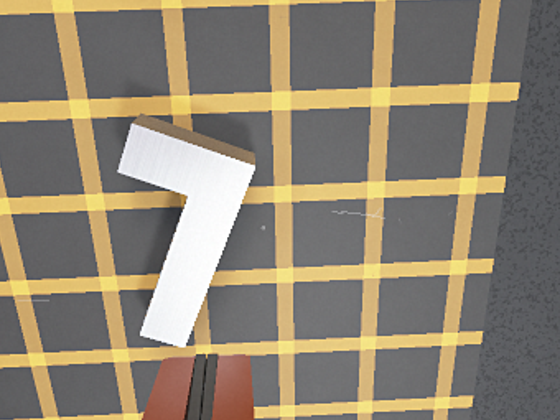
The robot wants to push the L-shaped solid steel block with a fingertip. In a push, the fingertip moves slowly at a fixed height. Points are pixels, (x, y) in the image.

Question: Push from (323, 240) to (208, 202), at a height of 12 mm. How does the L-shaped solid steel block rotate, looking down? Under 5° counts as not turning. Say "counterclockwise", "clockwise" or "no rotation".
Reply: counterclockwise
